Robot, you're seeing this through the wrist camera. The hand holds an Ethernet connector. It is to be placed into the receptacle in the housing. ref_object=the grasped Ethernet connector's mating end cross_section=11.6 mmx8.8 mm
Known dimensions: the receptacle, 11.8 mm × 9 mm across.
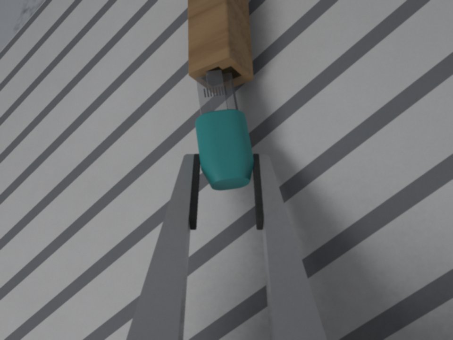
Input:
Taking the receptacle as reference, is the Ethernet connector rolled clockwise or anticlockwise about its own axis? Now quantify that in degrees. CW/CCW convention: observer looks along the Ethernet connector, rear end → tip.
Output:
clockwise, 33 deg
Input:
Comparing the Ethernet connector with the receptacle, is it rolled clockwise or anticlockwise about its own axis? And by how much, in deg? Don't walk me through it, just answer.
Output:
clockwise, 33 deg
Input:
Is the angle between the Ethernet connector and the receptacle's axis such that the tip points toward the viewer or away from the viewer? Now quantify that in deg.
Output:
away, 4 deg
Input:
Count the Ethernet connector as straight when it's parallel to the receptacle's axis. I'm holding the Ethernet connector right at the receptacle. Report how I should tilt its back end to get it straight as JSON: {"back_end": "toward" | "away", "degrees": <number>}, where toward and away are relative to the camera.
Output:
{"back_end": "away", "degrees": 4}
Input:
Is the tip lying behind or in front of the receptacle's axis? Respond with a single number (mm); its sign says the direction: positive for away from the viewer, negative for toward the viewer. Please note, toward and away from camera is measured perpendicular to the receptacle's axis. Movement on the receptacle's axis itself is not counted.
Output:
+1
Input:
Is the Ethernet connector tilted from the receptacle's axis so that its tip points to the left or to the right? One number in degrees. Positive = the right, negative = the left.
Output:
-6
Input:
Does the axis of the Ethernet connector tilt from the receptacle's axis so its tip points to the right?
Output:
no
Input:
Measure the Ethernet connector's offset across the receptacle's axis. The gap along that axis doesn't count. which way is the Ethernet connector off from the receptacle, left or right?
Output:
left
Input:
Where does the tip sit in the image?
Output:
(213, 80)
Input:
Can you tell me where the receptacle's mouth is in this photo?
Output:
(221, 76)
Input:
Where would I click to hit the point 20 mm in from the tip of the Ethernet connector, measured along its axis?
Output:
(222, 132)
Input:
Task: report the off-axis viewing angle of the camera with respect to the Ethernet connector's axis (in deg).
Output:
55 deg
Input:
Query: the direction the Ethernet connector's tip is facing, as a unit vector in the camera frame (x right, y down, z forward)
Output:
[-0.14, -0.90, 0.41]
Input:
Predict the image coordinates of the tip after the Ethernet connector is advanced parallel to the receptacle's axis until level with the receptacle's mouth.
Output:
(213, 77)
